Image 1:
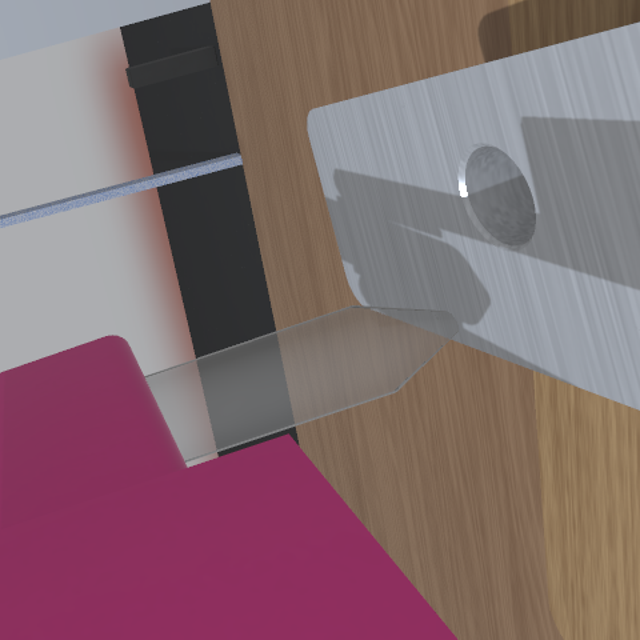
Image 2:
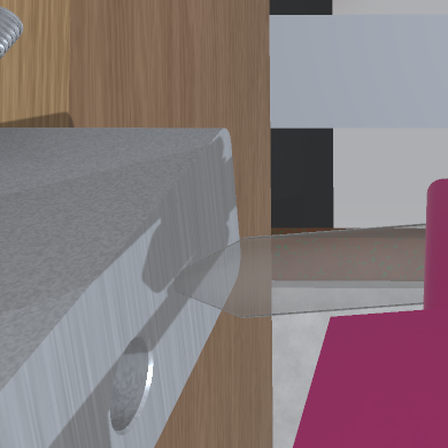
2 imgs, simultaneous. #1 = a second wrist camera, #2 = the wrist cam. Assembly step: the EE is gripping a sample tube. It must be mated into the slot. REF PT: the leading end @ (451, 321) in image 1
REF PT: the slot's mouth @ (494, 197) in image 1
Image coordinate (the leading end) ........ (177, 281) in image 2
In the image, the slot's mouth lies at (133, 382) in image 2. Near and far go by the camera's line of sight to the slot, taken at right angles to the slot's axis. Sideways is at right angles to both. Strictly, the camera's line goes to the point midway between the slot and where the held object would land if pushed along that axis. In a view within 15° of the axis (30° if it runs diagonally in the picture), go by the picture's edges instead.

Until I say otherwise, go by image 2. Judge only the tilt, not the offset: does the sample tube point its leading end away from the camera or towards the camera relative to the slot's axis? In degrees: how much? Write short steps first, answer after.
If it were straight, the sample tube would be seen about 69° from end-on
It's seen about 67° from end-on
Its tail end leans 69 - 67 = 2° towards the camera, so its leading end points away from the camera
=> 2 degrees away

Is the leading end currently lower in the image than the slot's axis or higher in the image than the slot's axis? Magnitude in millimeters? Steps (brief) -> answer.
Leading end at (177, 281), slot at (133, 382)
Gap along the axis ≈ 7.1 mm
Pushed straight in, it lands at (134, 281)
Its miss has a component of 102.7 px up in the image
Scale that way ≈ 6.86 px/mm
Offset = 102.7 / 6.86 = 15.0 mm
=> 15.0 mm higher

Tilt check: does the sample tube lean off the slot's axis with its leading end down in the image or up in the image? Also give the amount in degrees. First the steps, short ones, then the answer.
Leading end at (177, 281)
30 mm back along its center line: (358, 268)
If it were straight, that would be at (359, 282)
The difference has a component of 14.0 px up in the image
At about 6.53 px/mm, that's 14.0 / 6.53 = 2.1 mm
Its tail end leans asin(2.1 / 30) = 4° that way, so its leading end points down in the image
=> 4 degrees down
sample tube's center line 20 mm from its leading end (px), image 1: (309, 369)
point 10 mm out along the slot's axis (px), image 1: (417, 216)
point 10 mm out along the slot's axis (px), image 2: (193, 383)
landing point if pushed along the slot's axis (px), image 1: (503, 308)

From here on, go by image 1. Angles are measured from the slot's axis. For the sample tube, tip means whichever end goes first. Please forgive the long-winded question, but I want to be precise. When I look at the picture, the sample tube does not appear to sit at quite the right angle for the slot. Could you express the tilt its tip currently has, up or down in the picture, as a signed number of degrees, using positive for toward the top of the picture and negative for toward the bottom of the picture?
+5°

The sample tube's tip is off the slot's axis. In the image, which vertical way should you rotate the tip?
Down
